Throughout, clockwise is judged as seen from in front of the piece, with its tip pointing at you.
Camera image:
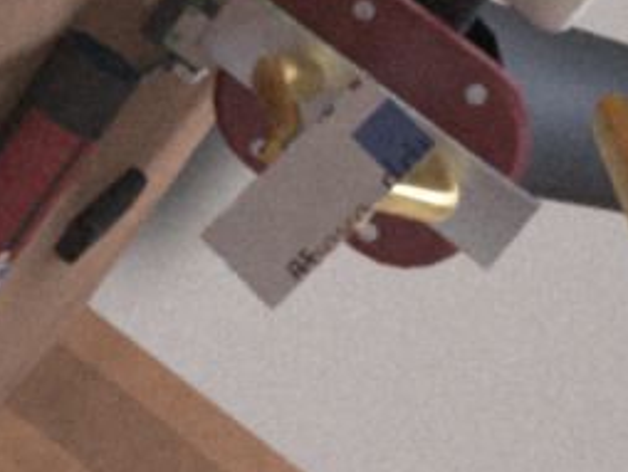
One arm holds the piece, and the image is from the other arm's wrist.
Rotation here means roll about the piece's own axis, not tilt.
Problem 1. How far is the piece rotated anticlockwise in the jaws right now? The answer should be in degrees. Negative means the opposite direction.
-7.3
